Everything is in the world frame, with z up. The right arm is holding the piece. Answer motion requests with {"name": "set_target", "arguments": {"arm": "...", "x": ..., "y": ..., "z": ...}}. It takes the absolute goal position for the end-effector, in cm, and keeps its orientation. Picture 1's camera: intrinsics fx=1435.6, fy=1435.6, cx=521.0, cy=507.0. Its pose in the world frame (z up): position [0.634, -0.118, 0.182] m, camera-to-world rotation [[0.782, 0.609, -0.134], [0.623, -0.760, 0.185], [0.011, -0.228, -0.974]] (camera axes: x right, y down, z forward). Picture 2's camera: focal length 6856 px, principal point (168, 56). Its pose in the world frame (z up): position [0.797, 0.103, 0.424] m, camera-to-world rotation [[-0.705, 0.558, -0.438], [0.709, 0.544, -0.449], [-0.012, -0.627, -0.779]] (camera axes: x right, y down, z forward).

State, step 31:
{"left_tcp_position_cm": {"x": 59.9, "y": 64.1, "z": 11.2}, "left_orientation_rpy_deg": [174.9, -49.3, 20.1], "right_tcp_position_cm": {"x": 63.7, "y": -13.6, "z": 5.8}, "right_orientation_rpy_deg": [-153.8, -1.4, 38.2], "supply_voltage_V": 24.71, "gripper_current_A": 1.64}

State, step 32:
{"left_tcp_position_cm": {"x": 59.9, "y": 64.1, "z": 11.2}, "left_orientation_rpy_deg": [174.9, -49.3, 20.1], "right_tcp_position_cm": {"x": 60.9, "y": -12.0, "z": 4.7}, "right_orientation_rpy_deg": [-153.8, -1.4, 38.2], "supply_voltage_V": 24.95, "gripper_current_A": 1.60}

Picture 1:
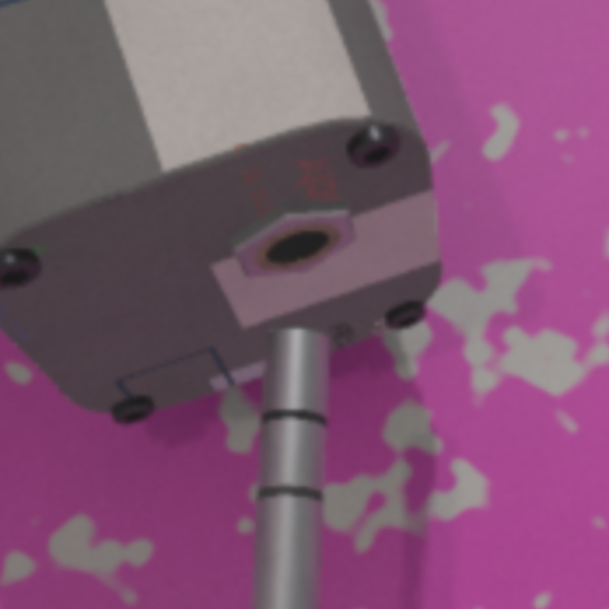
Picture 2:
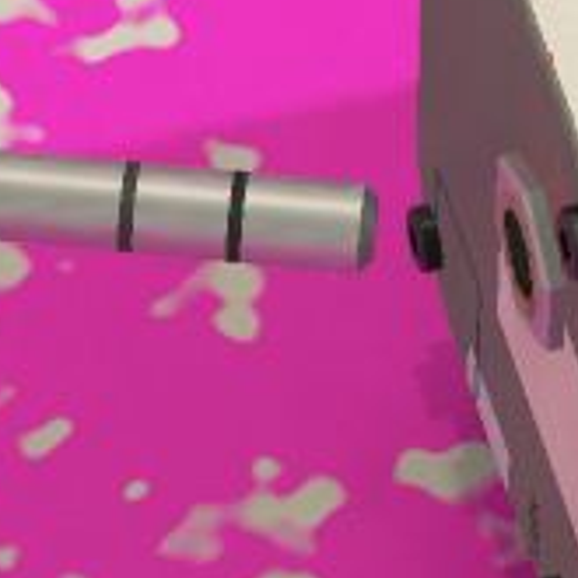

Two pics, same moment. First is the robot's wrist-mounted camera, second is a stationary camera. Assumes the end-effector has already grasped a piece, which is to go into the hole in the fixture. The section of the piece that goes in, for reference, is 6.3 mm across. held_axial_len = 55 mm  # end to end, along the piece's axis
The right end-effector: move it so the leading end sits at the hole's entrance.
{"name": "set_target", "arguments": {"arm": "right", "x": 60.2, "y": -11.3, "z": 4.4}}
